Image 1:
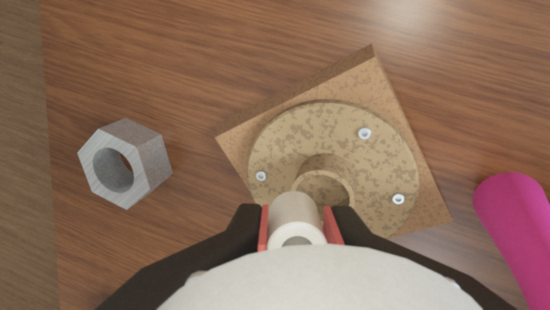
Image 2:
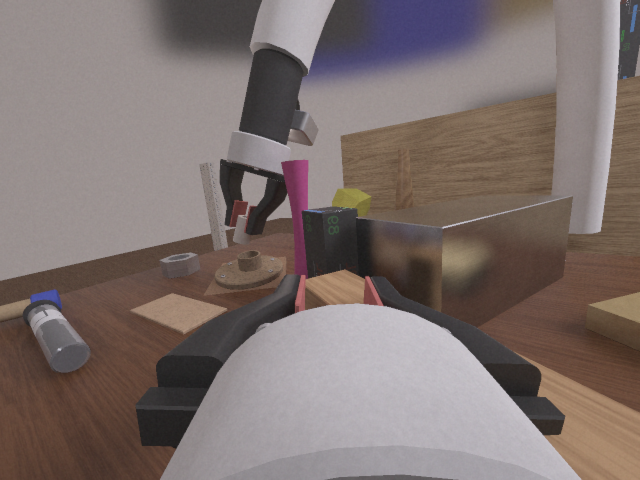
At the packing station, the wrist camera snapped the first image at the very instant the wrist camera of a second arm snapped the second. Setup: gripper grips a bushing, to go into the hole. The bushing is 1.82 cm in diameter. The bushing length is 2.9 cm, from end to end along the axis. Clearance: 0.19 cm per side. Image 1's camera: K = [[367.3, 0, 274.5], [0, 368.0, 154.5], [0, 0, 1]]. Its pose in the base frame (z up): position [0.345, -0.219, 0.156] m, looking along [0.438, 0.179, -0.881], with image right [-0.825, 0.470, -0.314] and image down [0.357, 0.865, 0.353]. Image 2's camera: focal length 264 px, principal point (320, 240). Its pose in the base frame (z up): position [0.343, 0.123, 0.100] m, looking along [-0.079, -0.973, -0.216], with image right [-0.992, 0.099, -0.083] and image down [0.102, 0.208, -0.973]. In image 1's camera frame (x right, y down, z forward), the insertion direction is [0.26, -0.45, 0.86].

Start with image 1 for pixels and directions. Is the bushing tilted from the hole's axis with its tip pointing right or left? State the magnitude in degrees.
Left, 11°

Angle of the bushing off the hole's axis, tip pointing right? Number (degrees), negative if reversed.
-11

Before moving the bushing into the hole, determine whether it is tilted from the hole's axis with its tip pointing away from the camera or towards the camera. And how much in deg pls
Away, 18°

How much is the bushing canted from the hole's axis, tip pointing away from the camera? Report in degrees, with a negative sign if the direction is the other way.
18
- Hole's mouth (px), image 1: (321, 198)
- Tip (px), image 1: (293, 214)
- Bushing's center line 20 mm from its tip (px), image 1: (295, 238)
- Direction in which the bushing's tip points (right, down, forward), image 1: [0.01, -0.22, 0.98]
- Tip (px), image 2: (241, 241)
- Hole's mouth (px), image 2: (248, 254)
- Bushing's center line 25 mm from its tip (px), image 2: (245, 220)
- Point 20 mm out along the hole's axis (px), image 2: (245, 237)
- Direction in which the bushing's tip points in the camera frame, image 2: [-0.26, 0.95, 0.19]
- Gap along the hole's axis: 14 mm
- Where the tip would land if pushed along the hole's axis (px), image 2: (243, 253)
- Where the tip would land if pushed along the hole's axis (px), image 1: (301, 193)

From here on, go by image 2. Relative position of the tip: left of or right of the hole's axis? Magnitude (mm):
Left, 6 mm

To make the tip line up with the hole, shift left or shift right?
Right
